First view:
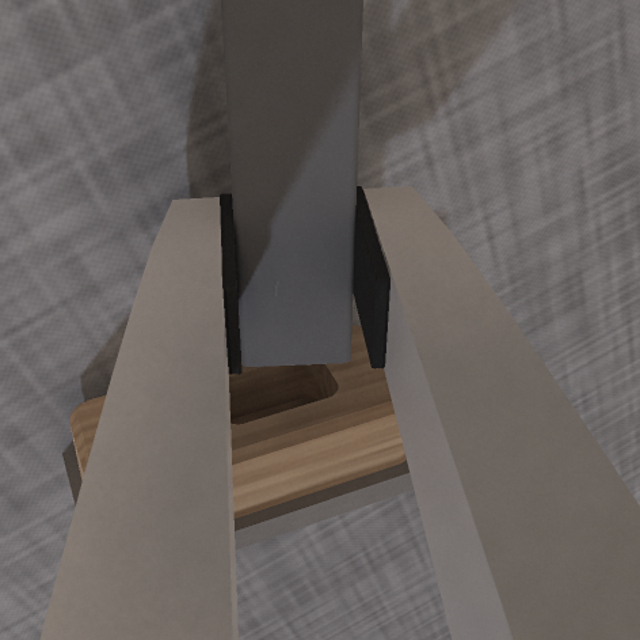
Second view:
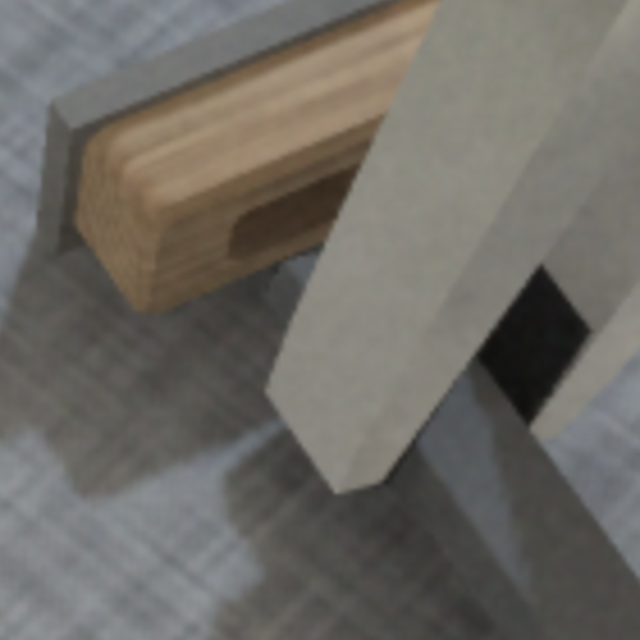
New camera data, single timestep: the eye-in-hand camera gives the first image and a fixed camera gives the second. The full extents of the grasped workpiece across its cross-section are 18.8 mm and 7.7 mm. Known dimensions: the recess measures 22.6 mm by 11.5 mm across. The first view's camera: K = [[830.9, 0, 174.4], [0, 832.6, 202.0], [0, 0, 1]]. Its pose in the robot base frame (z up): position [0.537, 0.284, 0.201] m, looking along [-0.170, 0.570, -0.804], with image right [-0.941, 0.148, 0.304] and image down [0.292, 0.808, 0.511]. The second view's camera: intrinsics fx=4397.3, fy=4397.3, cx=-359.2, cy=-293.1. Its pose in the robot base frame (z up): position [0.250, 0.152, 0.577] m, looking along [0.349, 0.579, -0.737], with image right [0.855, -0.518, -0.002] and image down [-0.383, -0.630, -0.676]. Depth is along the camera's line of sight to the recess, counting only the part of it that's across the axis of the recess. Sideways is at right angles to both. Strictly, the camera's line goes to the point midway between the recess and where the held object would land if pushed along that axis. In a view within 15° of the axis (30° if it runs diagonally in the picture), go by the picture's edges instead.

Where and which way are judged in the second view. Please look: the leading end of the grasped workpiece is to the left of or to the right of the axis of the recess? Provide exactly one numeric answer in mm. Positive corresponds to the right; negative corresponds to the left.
-1.6
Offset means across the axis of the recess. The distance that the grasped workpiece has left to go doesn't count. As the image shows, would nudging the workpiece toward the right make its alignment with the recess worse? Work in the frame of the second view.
No
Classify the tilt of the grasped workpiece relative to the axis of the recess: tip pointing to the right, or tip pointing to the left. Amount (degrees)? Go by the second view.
right, 1°
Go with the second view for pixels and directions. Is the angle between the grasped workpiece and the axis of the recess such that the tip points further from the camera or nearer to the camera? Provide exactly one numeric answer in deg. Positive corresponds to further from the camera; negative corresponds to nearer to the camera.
-2
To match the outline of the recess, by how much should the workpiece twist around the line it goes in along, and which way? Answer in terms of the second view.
Anticlockwise, 19°.
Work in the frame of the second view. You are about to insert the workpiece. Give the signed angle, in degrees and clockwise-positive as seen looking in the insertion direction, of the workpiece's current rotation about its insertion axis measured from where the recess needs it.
+19°
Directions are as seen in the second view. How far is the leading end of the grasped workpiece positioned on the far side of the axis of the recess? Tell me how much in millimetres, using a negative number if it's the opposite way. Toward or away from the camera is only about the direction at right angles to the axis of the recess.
-3.5
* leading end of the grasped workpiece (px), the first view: (294, 353)
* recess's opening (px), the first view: (274, 388)
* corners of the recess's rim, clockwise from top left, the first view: (206, 383), (316, 351), (344, 392), (227, 428)
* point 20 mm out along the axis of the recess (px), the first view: (273, 305)
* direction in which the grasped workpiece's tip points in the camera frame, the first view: [0.09, 0.85, 0.53]
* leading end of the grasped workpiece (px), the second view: (325, 263)
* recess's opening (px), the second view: (301, 211)
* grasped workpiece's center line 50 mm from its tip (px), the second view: (542, 567)
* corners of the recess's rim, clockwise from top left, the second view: (233, 216), (378, 154), (368, 205), (224, 267)
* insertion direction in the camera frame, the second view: [-0.45, -0.66, 0.60]
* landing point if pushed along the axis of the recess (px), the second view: (284, 208)
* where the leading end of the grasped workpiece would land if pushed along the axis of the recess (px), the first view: (294, 392)
